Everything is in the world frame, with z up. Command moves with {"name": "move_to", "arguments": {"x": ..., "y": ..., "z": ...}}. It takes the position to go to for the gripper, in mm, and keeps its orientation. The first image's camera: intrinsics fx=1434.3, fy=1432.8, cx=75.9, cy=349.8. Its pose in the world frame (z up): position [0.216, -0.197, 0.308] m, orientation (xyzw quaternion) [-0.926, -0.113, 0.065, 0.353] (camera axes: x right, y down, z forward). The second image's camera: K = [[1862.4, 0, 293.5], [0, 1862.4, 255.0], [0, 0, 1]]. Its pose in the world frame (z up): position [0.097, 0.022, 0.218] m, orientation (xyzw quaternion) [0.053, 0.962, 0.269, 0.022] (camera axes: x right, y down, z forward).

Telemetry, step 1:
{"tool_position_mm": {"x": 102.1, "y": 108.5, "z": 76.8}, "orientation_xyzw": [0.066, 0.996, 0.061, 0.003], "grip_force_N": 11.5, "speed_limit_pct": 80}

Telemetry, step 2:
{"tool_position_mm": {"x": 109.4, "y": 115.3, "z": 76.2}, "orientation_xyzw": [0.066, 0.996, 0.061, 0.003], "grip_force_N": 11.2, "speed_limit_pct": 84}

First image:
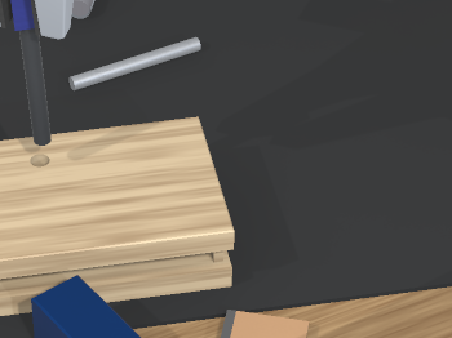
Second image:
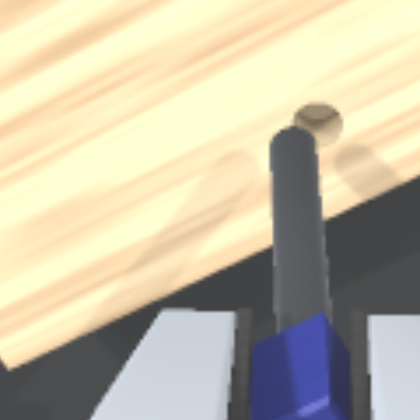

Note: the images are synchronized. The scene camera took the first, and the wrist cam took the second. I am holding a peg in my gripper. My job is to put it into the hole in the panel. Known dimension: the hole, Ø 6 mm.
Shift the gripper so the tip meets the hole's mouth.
{"name": "move_to", "arguments": {"x": 107.0, "y": 118.4, "z": 65.9}}
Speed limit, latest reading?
84%
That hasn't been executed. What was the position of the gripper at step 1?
{"x": 102.1, "y": 108.5, "z": 76.8}
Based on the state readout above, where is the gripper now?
{"x": 109.4, "y": 115.3, "z": 76.2}
